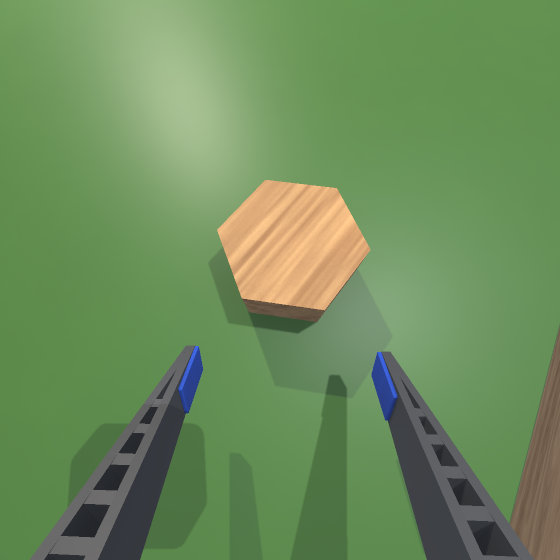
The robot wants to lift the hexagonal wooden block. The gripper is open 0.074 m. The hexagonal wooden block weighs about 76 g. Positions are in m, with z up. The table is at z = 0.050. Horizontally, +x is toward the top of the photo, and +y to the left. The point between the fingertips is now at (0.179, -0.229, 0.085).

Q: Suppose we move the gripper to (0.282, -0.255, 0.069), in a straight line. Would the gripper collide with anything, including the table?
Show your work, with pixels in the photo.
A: Path of the gripper's tip: (287, 360) to (328, 185)
Height above the table: 0.035 m to 0.019 m
After 0.042 m, a finger hits the hexagonal wooden block at (232, 271).
Answer: Yes
